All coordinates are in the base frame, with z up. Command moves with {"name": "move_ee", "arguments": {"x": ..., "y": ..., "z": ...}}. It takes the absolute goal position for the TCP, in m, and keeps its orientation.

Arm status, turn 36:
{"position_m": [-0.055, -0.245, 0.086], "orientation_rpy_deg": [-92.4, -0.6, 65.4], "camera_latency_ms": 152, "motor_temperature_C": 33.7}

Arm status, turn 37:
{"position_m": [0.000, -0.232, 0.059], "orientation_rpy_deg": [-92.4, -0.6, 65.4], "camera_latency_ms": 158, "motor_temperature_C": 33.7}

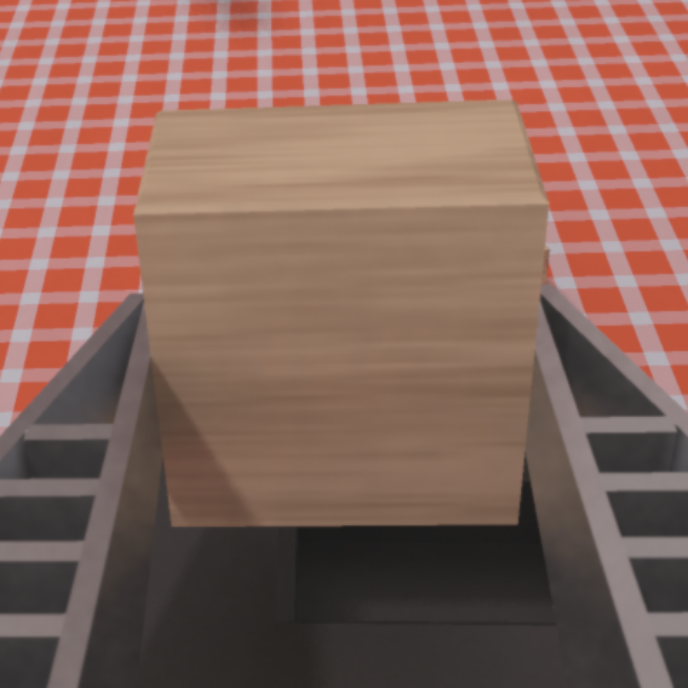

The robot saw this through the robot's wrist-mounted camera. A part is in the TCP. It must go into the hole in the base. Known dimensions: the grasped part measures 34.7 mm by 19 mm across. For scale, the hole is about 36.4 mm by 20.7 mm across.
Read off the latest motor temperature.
33.7 C
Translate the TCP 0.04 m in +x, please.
{"name": "move_ee", "arguments": {"x": 0.040, "y": -0.232, "z": 0.059}}
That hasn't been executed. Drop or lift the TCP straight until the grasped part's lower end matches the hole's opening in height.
{"name": "move_ee", "arguments": {"x": 0.000, "y": -0.232, "z": 0.046}}
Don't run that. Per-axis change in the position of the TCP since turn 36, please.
[0.055, 0.013, -0.027]
